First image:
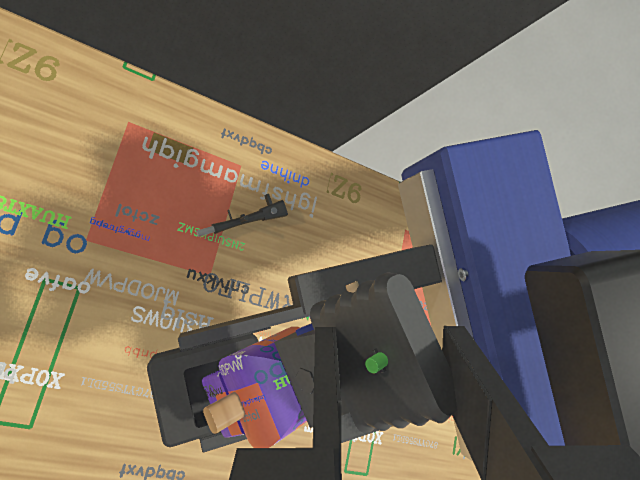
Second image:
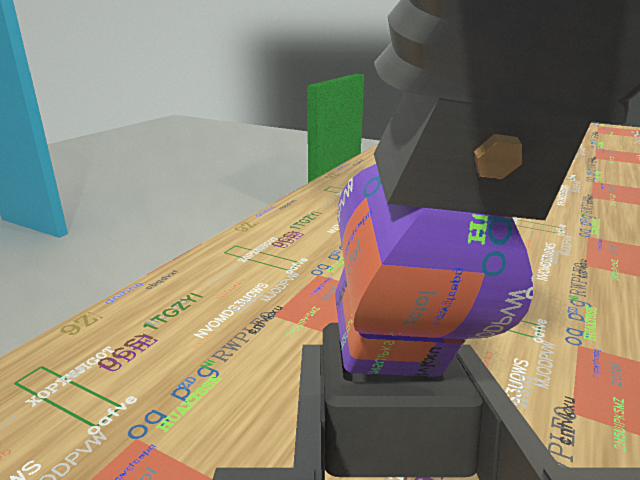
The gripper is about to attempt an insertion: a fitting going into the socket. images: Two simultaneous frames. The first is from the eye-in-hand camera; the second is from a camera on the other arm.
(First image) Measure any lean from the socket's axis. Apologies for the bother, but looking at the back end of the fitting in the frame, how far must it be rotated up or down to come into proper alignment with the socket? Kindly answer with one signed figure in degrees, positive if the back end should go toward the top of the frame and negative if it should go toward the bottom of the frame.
-17°

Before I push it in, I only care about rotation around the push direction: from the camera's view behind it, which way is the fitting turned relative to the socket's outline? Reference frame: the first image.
Counterclockwise

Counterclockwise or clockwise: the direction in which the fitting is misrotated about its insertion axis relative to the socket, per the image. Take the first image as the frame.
counterclockwise

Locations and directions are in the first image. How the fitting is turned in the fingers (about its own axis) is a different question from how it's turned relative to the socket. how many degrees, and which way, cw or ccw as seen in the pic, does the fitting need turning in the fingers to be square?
31° cw

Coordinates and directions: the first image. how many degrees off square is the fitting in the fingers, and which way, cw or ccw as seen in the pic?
31° ccw

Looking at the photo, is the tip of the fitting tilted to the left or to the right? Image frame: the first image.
To the left.

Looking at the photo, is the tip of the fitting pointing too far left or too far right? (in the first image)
It's pointing too far left.

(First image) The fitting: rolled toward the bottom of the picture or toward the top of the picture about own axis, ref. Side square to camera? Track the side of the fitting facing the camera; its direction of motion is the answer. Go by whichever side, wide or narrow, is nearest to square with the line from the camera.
Down
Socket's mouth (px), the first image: (218, 390)
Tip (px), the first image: (235, 395)
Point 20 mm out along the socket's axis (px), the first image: (222, 405)
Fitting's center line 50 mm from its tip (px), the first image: (338, 366)
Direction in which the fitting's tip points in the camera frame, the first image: [-0.63, 0.36, 0.68]
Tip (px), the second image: (385, 333)
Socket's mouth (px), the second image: (387, 357)
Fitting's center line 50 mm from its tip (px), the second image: (494, 108)
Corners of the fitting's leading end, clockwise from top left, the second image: (335, 294), (418, 300), (440, 376), (345, 372)
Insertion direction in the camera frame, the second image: [0.00, 0.97, 0.22]
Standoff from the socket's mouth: 7.7 mm
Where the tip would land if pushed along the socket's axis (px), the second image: (384, 368)
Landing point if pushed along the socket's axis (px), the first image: (233, 390)

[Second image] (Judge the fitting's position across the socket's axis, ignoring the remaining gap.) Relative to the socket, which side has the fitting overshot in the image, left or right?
Left

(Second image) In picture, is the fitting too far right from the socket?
No

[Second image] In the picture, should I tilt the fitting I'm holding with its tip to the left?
No

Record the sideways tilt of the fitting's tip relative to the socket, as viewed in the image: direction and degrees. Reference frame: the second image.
Left, 15°
